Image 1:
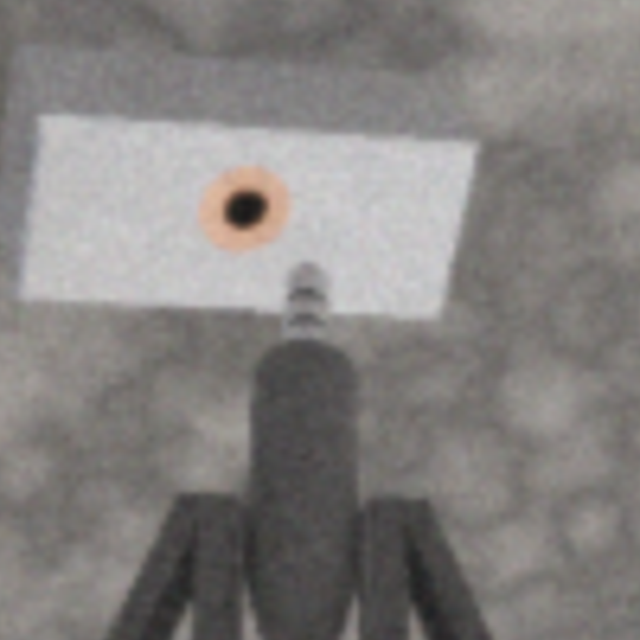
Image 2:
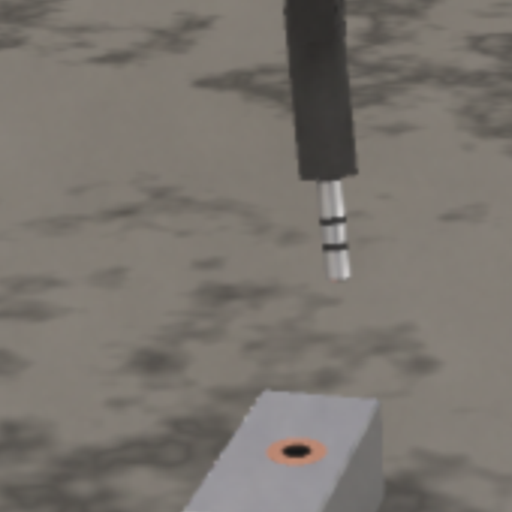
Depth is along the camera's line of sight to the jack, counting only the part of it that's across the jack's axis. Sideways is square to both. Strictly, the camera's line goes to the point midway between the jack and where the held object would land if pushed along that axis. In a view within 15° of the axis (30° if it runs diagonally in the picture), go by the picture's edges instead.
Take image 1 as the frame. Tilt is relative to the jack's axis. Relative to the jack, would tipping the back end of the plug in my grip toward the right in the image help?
Yes
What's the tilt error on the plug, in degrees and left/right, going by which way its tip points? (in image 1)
14° right
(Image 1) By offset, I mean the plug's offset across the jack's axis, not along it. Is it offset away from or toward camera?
Toward
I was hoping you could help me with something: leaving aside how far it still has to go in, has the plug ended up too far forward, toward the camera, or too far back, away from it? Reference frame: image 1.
forward
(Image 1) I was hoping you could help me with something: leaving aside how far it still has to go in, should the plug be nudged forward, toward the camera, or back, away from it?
back
